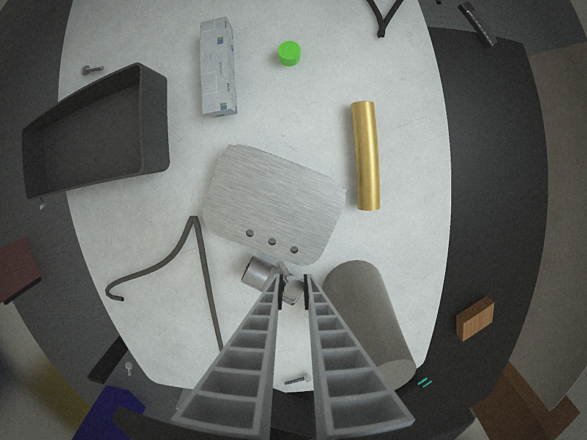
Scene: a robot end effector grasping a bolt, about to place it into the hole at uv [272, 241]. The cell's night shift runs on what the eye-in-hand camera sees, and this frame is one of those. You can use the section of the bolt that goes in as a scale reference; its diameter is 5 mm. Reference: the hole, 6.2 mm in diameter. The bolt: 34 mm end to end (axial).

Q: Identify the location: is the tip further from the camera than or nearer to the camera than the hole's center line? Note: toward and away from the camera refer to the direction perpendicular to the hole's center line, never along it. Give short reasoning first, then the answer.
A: Tip at [280, 263], hole at [272, 241]
Gap along the axis ≈ 23.3 mm
Pushed straight in, it lands at [281, 249]
Its miss has a component of 6.4 px further from the camera
Scale that way ≈ 1.21 px/mm
Offset = 6.4 / 1.21 = 5.3 mm
=> further

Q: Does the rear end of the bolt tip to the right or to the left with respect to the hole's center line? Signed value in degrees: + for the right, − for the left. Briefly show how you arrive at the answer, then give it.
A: Tip at [280, 263]
30 mm back along its center line: [292, 285]
If it were straight, that would be at [277, 286]
The difference has a component of 14.5 px to the right
At about 1.79 px/mm, that's 14.5 / 1.79 = 8.1 mm
Its rear end leans asin(8.1 / 30) = 16° that way, so its tip points to the left
=> 16

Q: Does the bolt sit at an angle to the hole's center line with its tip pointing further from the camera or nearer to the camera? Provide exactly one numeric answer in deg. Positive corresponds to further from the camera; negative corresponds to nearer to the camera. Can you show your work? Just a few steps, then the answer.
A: Tip at [280, 263]
30 mm back along its center line: [292, 285]
If it were straight, that would be at [277, 286]
The difference has a component of 2.7 px nearer to the camera
At about 1.51 px/mm, that's 2.7 / 1.51 = 1.8 mm
Its rear end leans asin(1.8 / 30) = 3° that way, so its tip points further from the camera
=> 3
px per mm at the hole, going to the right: 1.3
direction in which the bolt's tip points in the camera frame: [-0.28, -0.25, 0.93]
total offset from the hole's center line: 9.9 mm
